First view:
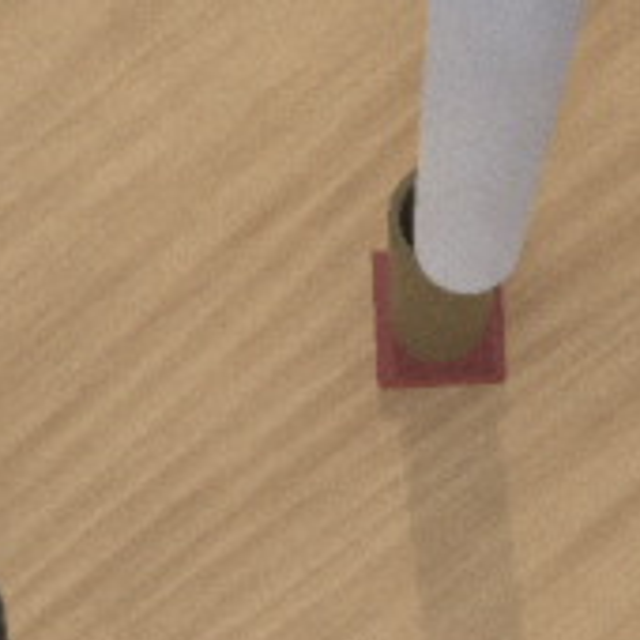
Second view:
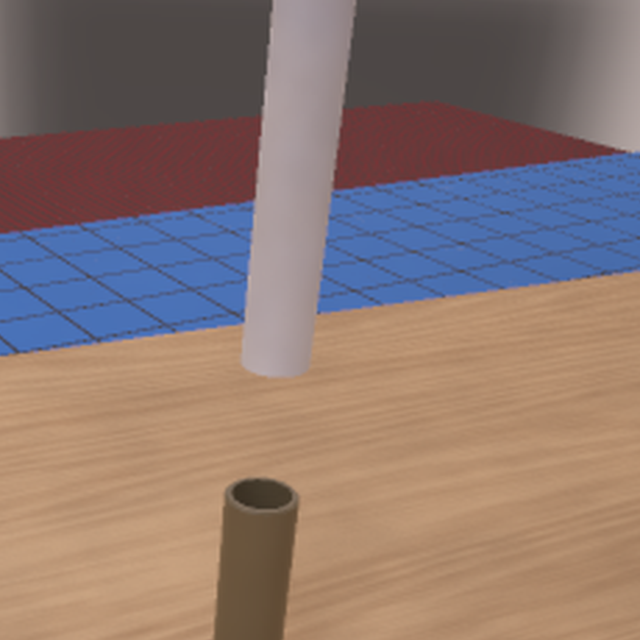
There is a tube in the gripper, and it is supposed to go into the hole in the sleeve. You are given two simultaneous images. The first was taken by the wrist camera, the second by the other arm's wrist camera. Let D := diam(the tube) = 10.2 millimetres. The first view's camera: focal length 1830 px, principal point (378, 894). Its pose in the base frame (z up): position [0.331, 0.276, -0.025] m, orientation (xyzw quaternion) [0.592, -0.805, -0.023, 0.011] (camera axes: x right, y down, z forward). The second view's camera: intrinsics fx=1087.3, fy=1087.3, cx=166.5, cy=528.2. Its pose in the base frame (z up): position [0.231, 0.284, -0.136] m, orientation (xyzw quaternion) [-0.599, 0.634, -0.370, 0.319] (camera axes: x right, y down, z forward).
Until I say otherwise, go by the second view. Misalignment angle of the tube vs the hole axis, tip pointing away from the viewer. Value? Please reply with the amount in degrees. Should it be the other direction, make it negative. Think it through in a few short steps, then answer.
If it were straight, the tube would be seen about 67° from end-on
It's seen about 67° from end-on
Its rear end leans 67 - 67 = 0°
=> 0
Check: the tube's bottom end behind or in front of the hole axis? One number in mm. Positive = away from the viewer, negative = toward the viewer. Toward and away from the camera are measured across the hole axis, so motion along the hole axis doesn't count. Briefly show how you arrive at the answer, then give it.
The second view: tip at (275, 363), hole at (262, 494)
The first view: tip at (467, 238), hole at (447, 217)
Let g be the gap along the axis, d the offset away from the second view's camera, and s the offset to the right in the second view
s ≈ 0.0 mm
In the second view it looks 19.4 mm out along the axis: 0.87 g + 0.49 d = 19.4
In the first view it looks -1.7 mm out along the axis: 0.3 g + 0.94 d + 0.18 s = -1.7
Solving: g = 28.4 mm, d = -10.9 mm
=> -10.9
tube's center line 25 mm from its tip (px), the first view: (483, 142)
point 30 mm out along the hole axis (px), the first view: (456, 113)
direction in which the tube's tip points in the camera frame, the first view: [0.00, -0.05, 1.00]
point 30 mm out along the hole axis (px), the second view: (278, 326)
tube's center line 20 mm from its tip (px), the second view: (289, 228)
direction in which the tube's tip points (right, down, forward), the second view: [-0.05, 0.85, 0.53]
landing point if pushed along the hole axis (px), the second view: (259, 527)
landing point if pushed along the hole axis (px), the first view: (457, 318)
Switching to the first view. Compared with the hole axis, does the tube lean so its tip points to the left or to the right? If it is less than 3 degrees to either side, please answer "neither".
neither
